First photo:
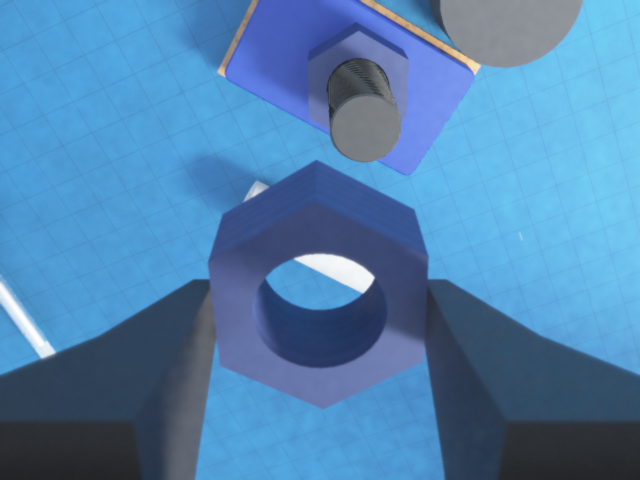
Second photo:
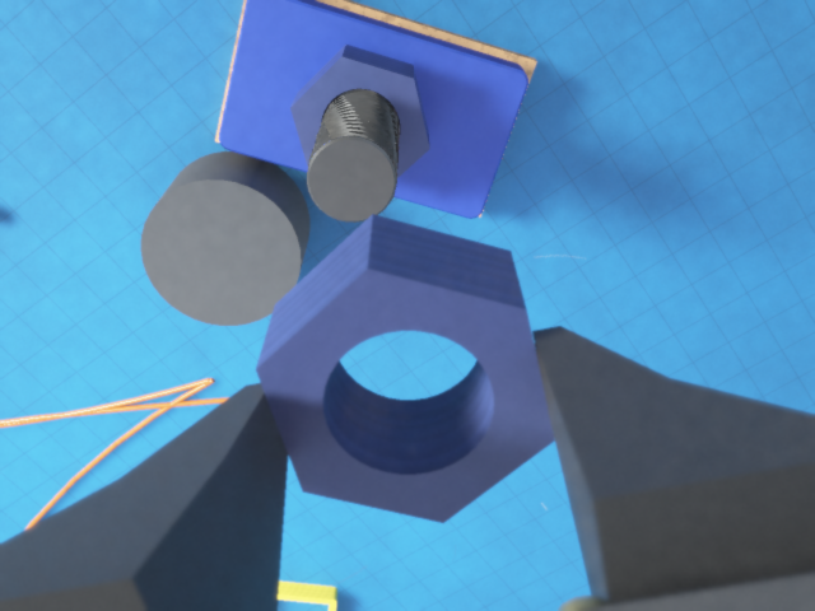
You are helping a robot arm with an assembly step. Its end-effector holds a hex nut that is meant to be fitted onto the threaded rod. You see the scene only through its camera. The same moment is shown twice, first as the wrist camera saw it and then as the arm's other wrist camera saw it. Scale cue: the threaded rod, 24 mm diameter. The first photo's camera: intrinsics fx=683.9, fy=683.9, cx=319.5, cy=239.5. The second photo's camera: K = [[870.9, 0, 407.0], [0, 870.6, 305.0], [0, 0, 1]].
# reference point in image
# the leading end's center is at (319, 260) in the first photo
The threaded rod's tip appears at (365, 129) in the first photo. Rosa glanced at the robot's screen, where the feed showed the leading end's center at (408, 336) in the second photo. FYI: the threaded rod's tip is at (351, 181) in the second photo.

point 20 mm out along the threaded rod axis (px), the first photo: (369, 150)
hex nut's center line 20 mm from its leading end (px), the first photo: (319, 312)
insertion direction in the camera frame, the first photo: [0.00, -0.45, 0.89]
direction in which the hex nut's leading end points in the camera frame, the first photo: [0.00, -0.45, 0.89]
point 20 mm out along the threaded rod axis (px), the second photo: (346, 208)
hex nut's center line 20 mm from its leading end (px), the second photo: (408, 404)
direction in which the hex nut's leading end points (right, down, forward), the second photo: [0.00, -0.45, 0.89]
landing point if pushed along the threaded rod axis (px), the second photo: (408, 169)
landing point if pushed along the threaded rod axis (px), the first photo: (319, 129)

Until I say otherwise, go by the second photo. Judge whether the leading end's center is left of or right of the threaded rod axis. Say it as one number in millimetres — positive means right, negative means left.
14

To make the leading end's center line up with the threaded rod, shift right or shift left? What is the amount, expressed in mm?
left, 14 mm

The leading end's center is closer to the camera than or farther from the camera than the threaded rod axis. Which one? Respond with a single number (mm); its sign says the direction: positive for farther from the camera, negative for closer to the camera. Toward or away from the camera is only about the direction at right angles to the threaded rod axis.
-5

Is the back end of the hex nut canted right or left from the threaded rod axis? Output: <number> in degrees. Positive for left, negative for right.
0
